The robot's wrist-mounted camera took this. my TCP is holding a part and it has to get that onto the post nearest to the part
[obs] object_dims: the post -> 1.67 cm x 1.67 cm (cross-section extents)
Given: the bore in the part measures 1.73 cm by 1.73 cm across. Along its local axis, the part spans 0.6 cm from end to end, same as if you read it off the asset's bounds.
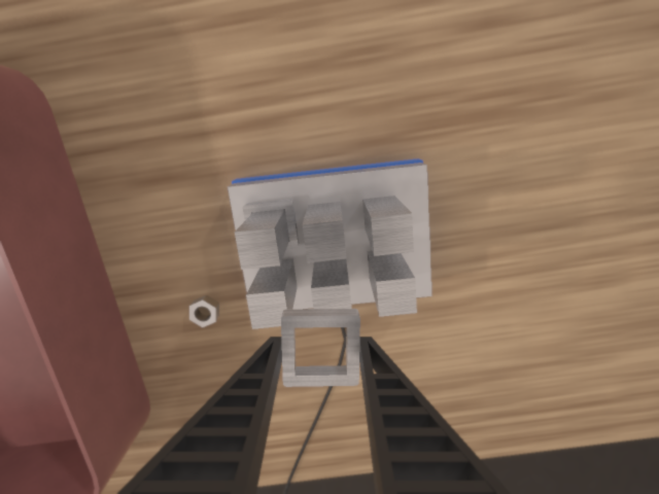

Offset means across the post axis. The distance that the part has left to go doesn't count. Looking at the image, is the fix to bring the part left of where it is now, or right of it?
The fix is to bring it right.

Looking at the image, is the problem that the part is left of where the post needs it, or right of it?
It's left of it.

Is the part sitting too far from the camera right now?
No

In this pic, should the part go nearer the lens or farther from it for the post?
Farther

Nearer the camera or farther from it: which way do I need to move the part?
Farther from it.

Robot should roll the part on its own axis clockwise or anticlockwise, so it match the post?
anticlockwise

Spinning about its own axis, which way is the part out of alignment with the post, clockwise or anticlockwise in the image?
It's out clockwise.
